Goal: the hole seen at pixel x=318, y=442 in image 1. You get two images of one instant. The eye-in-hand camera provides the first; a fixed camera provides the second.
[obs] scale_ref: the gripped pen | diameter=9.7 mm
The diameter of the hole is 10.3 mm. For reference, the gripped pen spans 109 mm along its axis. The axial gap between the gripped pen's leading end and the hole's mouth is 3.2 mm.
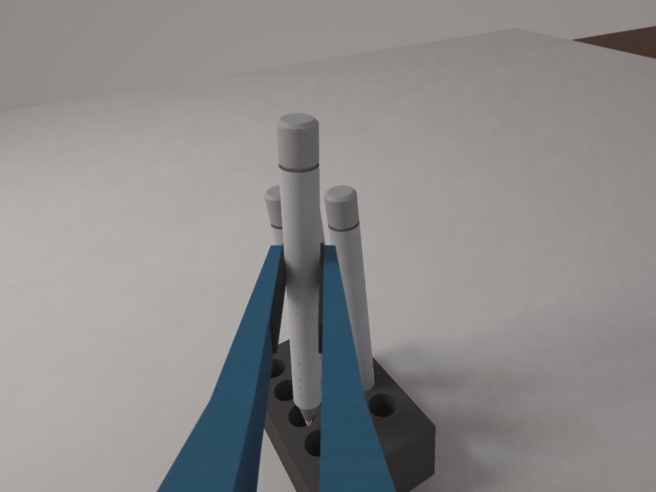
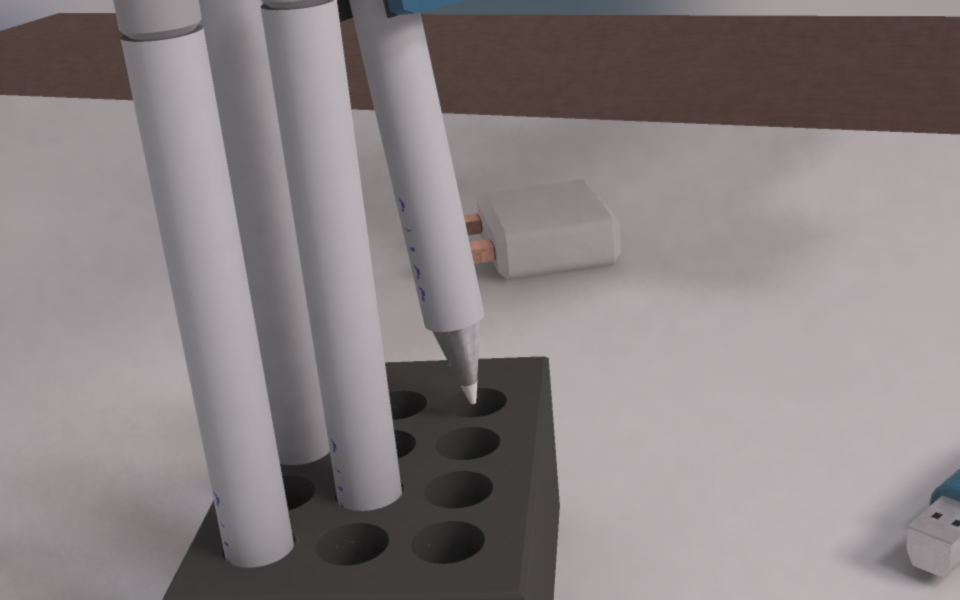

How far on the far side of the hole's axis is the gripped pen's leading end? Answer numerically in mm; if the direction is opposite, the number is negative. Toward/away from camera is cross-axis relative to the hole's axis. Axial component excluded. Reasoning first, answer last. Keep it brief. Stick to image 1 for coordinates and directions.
Image 1: leading end at [308, 424], hole at [318, 442]
Image 2: leading end at [473, 402], hole at [476, 402]
Let g be the gap along the axis, d the offset away from image 1's camera, and s the offset to the right in image 1
s ≈ -2.1 mm
In image 1 it looks 6.5 mm out along the axis: 0.55 g + 0.84 d + 0.01 s = 6.5
In image 2 it looks 0.0 mm out along the axis: 0.88 g - 0.43 d + 0.19 s = 0.0
Solving: g = 3.2 mm, d = 5.7 mm
Answer: 5.7
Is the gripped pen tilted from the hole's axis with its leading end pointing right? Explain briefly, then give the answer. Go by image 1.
Leading end at [308, 424]
50 mm back along its center line: [304, 319]
If it were straight, that would be at [284, 322]
The difference has a component of 20.7 px right
At about 3.41 px/mm, that's 20.7 / 3.41 = 6.1 mm
Its tail end leans asin(6.1 / 50) = 7° that way, so its leading end points left
Answer: no
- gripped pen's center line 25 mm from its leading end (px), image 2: [441, 259]
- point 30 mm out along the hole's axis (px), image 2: [459, 235]
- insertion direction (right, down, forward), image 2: [0.09, 0.91, 0.40]
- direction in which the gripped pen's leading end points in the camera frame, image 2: [0.20, 0.92, 0.34]
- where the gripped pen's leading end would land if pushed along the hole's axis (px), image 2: [474, 420]
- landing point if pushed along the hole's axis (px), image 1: [310, 430]
